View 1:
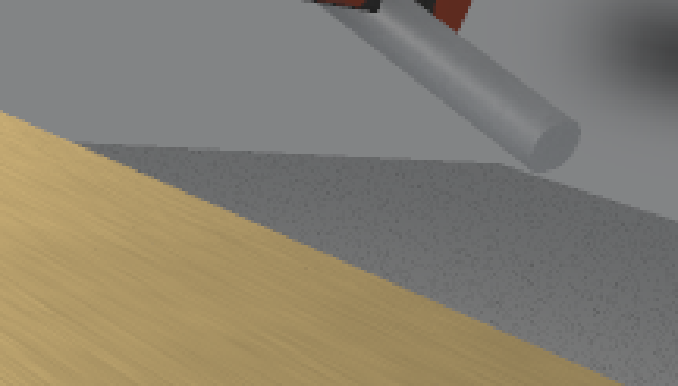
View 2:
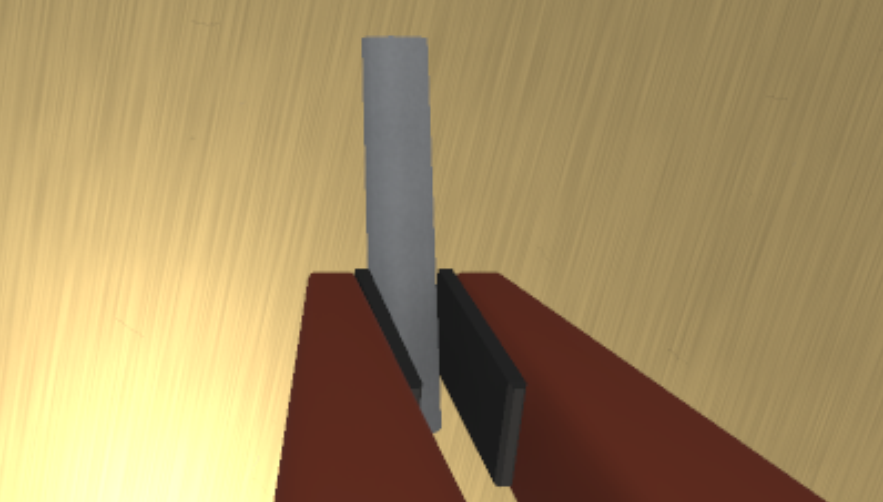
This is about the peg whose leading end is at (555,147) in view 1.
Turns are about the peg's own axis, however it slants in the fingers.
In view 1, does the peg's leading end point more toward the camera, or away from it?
Toward
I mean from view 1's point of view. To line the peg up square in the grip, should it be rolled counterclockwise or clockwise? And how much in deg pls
Clockwise, 24°
